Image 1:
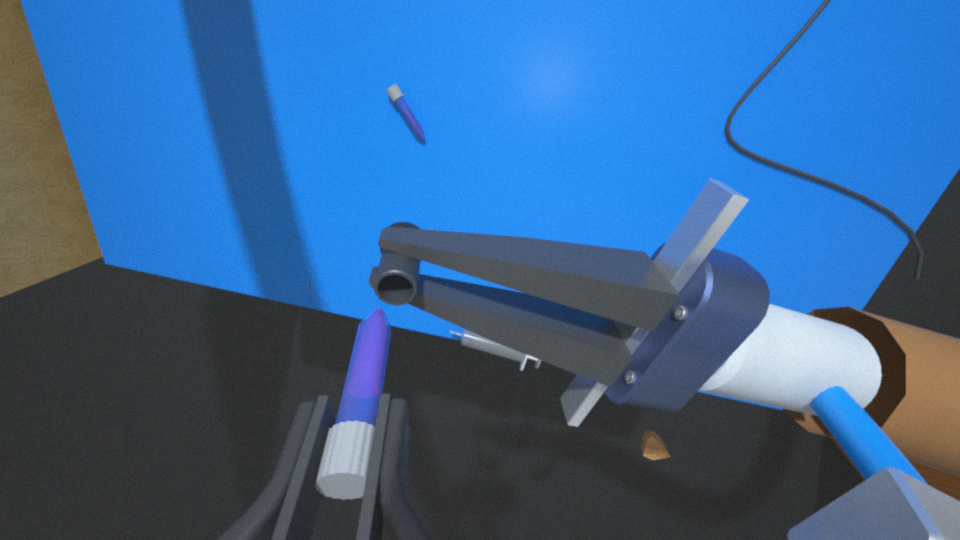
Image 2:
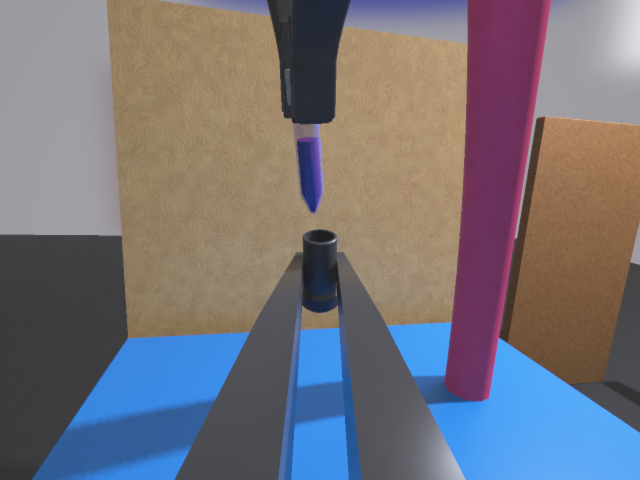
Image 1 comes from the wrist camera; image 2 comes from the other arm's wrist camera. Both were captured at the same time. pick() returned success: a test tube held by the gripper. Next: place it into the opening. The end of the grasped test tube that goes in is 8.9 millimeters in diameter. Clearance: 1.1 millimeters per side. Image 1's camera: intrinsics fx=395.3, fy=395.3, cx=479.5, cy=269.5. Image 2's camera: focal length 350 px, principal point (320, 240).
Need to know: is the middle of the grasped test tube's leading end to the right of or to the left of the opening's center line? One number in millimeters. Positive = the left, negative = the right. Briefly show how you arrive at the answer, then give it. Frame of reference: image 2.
Tip at (313, 213), opening at (319, 236)
Gap along the axis ≈ 8.1 mm
Pushed straight in, it lands at (313, 232)
Its miss has a component of 6.4 px to the left
Scale that way ≈ 2.54 px/mm
Offset = 6.4 / 2.54 = 2.5 mm
Answer: 2.5

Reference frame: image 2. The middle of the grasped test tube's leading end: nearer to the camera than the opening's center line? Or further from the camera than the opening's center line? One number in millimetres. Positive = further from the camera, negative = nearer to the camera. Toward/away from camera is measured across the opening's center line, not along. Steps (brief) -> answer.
Image 2: tip at (313, 213), opening at (319, 236)
Image 1: tip at (378, 309), opening at (395, 289)
Let g be the gap along the axis, d the offset away from image 2's camera, and s the offset to the right in image 2
s ≈ -2.5 mm
In image 2 it looks 8.9 mm out along the axis: 0.9 g + 0.43 d = 8.9
In image 1 it looks -3.8 mm across the axis (right is positive): -1.0 d + 0.07 s = -3.8
Solving: g = 8.2 mm, d = 3.6 mm
Answer: 3.6

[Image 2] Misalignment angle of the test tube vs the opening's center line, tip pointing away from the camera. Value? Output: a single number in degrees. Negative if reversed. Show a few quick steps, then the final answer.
Tip at (313, 213)
30 mm back along its center line: (307, 133)
If it were straight, that would be at (312, 133)
The difference has a component of 0.3 px nearer to the camera
At about 0.49 px/mm, that's 0.3 / 0.49 = 0.6 mm
Its back end leans asin(0.6 / 30) = 1° that way, so its tip points further from the camera
Answer: 1
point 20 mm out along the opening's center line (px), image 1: (387, 332)
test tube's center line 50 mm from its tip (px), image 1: (345, 483)
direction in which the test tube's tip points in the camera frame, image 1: [-0.07, -0.61, 0.79]
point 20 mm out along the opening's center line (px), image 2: (319, 186)
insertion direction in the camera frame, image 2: [0.00, 0.90, 0.44]
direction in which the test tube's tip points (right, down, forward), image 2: [0.06, 0.88, 0.46]
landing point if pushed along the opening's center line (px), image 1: (382, 292)
